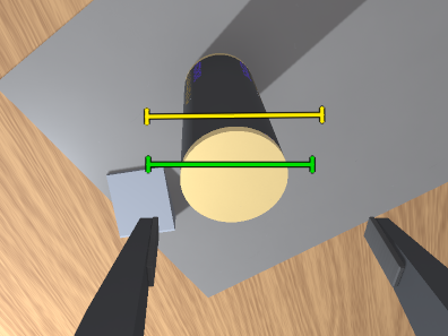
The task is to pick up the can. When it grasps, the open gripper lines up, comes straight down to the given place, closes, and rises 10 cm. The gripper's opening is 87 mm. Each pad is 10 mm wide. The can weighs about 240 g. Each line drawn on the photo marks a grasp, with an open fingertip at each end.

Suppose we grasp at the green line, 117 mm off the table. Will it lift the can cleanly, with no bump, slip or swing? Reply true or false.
true
